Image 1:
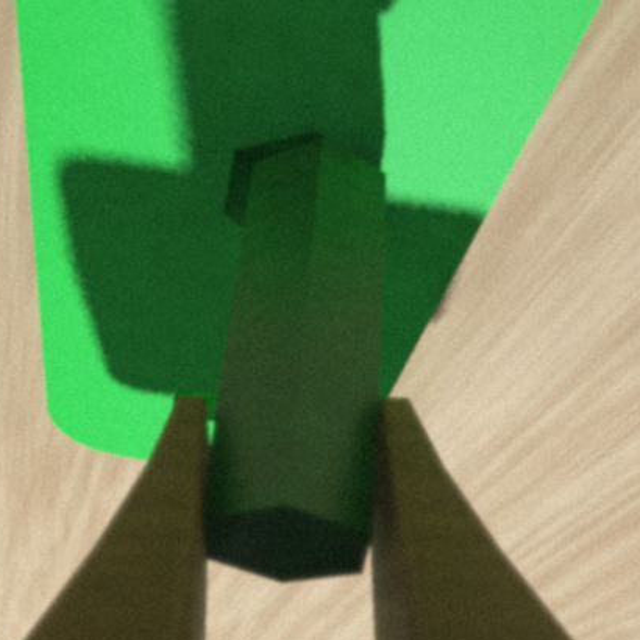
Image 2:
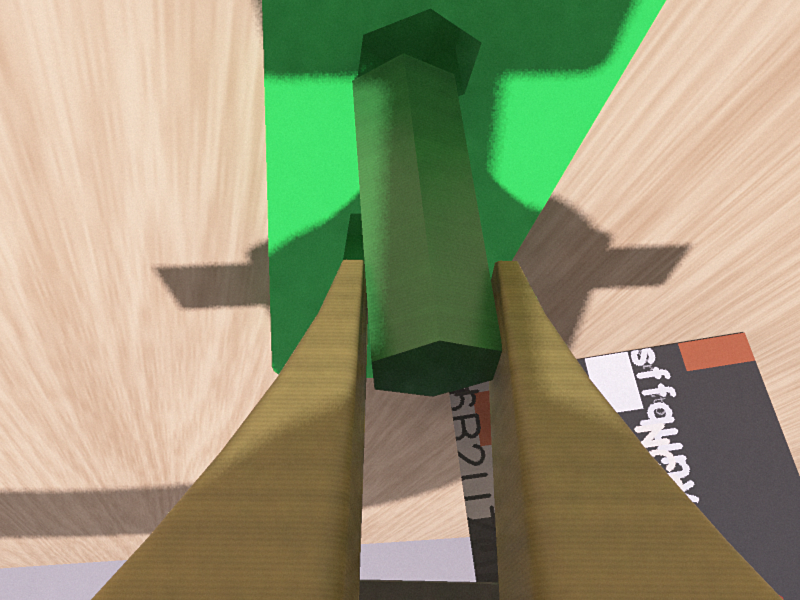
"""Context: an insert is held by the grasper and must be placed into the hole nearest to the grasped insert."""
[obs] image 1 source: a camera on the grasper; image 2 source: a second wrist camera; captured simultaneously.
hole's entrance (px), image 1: (298, 197)
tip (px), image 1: (317, 198)
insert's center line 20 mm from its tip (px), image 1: (301, 366)
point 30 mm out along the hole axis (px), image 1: (264, 450)
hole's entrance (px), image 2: (417, 66)
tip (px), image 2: (403, 99)
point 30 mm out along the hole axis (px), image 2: (449, 275)
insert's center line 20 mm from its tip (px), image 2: (419, 231)
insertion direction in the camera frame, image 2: [-0.10, -0.88, 0.46]
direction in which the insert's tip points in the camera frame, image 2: [-0.08, -0.87, 0.48]
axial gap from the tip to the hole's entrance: 2.8 mm
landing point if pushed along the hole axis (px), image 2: (401, 83)
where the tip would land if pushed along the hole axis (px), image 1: (319, 178)
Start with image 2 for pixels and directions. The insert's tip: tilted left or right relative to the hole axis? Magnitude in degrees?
1° right
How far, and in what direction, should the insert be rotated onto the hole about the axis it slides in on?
10 degrees clockwise
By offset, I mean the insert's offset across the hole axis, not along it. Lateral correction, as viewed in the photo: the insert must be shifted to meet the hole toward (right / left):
Right
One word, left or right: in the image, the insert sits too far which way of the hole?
left
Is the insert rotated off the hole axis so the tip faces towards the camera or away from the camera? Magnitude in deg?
1° away
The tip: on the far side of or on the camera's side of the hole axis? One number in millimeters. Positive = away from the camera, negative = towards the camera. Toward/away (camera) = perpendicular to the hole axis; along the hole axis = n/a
2.4
